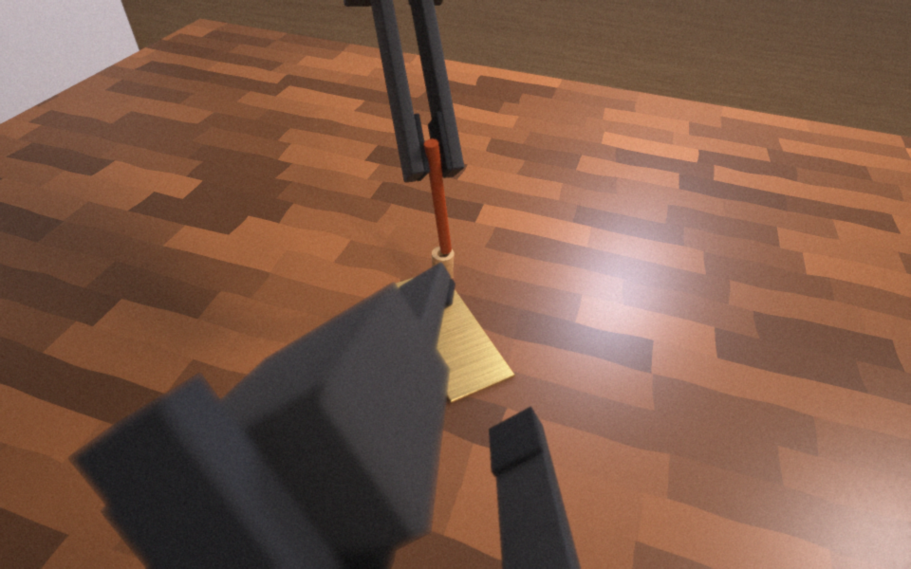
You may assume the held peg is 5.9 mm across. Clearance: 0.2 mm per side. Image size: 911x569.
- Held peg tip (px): [445, 250]
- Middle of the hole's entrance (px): [442, 253]
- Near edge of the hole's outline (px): [442, 257]
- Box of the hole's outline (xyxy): [436, 249, 448, 257]
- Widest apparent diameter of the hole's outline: 12 px
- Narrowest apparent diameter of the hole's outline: 8 px
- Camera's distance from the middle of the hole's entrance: 28.4 cm
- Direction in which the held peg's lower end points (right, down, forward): [0.08, 0.64, 0.76]

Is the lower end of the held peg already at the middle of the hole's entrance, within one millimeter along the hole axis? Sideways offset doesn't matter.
No
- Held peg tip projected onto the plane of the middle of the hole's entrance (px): [445, 257]

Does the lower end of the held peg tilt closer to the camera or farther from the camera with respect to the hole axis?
Farther

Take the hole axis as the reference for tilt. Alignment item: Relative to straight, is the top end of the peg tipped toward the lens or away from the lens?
The top end is tipped 5° toward the lens.

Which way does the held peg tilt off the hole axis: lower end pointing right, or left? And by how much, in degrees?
Right, 7°

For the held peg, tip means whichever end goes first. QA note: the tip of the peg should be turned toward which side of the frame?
Left

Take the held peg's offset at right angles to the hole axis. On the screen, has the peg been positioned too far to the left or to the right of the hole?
It has been positioned too far to the right.

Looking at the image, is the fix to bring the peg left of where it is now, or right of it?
The fix is to bring it left.

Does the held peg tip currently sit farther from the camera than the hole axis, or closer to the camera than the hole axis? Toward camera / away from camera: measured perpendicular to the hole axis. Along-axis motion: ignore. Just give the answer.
Closer
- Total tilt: 9°
